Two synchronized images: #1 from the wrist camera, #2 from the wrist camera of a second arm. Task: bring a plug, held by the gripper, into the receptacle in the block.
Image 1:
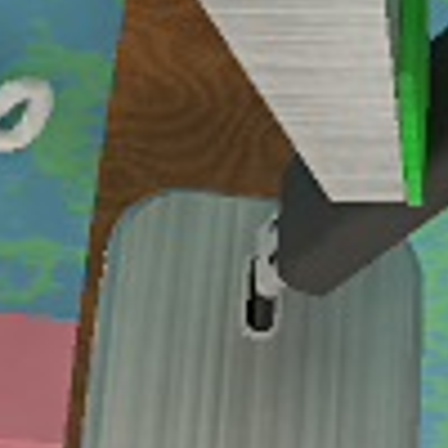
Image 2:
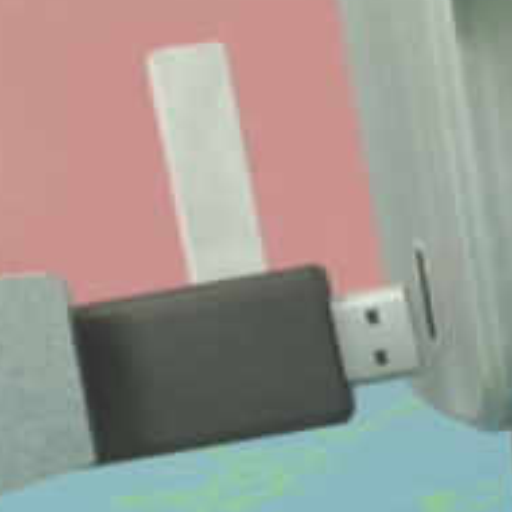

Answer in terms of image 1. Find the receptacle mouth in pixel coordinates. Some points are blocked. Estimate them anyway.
x=261, y=293
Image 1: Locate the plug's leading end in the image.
x=266, y=260
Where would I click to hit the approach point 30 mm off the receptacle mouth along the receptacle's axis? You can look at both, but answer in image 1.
x=325, y=129
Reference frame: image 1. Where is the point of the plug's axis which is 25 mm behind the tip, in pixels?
x=416, y=140
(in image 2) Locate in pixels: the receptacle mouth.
x=426, y=294
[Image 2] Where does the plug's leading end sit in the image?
x=415, y=329
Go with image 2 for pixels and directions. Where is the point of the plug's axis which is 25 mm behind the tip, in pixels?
x=139, y=377
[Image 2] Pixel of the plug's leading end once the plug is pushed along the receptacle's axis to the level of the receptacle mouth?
x=431, y=326
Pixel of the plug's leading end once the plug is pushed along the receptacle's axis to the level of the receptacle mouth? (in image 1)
x=263, y=268
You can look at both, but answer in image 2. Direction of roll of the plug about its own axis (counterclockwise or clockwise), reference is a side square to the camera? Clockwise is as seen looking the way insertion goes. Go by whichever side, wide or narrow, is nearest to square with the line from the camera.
clockwise
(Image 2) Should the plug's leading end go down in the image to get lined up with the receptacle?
no
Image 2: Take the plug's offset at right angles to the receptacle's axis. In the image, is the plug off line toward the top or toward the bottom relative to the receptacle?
Toward the bottom
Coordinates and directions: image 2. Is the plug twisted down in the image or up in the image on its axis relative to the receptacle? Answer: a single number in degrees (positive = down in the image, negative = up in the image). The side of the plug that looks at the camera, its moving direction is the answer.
0.0
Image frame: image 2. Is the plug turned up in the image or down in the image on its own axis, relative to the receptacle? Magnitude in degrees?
0.0°
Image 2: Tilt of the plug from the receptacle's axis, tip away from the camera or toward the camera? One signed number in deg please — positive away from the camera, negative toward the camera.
-20.7
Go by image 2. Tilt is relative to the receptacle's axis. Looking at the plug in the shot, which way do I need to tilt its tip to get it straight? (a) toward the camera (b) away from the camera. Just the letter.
b
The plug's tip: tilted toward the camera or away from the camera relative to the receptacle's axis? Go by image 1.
toward
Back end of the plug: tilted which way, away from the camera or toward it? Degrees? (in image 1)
Away from the camera, 7.5°
